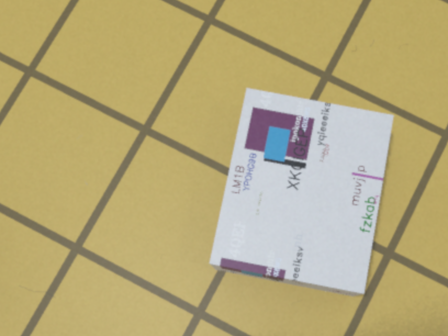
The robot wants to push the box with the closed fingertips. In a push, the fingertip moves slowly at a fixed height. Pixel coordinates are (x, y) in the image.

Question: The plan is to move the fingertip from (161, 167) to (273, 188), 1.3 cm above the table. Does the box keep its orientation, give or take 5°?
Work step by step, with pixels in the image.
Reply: In the image, it goes mostly right.
The center of mass is at (301, 195).
The push's line passes through the center of mass.
Pushing right, through the center of mass, slides it with almost no turn.
Answer: Yes.
